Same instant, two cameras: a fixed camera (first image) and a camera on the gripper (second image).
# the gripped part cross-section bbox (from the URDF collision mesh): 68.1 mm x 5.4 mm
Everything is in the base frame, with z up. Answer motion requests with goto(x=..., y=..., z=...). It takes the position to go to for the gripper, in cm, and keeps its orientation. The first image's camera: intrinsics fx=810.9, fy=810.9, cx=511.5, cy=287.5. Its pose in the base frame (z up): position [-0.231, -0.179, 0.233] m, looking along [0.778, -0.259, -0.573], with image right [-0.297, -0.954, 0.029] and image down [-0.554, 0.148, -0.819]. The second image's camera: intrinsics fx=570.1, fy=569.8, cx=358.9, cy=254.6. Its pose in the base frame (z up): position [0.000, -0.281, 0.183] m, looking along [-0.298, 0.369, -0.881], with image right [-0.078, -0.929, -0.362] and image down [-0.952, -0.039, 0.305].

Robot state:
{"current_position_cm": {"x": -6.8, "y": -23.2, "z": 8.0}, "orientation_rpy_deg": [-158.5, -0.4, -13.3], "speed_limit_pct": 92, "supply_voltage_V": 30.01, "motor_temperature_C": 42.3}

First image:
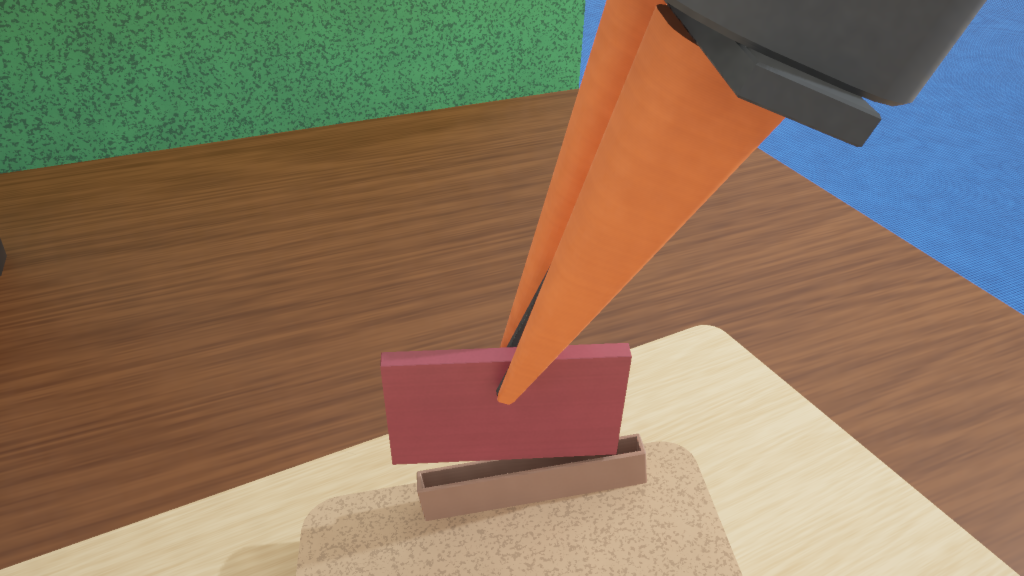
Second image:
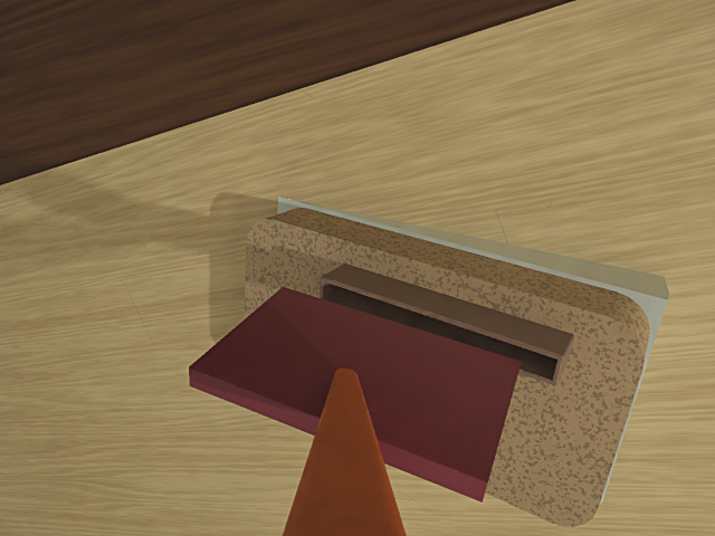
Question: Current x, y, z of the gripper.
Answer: {"x": -6.8, "y": -23.2, "z": 8.0}

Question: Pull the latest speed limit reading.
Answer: 92%

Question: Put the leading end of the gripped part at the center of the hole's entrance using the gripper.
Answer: goto(x=-6.9, y=-24.0, z=7.5)
